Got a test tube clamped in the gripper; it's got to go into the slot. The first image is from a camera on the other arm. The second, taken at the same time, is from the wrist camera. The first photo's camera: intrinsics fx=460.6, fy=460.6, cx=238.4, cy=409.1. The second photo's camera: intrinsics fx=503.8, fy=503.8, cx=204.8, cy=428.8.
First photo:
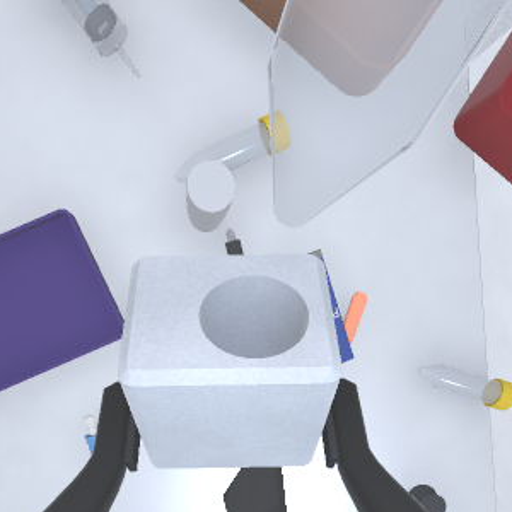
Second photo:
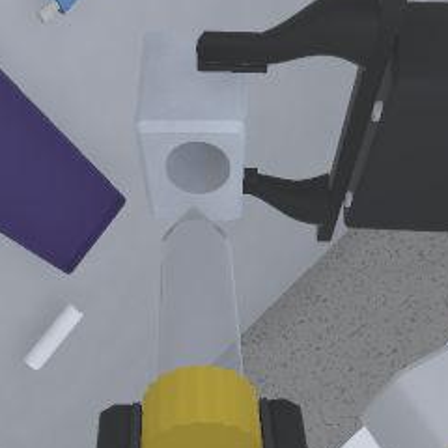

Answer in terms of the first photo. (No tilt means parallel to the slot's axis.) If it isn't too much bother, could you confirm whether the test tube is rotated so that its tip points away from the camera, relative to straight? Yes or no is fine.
Yes
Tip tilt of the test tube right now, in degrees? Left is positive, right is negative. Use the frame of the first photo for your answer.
+17°
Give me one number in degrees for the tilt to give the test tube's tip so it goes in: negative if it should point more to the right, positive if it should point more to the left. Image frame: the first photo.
-17°
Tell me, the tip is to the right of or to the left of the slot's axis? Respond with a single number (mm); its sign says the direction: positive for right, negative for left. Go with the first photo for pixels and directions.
4
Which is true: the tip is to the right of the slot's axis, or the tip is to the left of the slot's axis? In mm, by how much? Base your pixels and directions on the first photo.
4 mm right
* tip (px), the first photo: [289, 215]
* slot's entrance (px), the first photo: [254, 314]
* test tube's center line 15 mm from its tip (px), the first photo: [337, 114]
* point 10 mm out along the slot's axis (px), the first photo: [256, 272]
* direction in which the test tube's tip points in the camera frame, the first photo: [-0.29, 0.43, 0.85]
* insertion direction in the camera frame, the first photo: [-0.01, 0.51, 0.86]
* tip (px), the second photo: [193, 214]
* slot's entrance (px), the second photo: [197, 169]
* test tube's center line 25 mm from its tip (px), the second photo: [195, 270]
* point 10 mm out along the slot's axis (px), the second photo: [196, 195]
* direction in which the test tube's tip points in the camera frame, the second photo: [-0.03, -0.83, 0.56]
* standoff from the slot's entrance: 21 mm
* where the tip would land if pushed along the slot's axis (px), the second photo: [196, 157]
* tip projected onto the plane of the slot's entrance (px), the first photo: [278, 313]
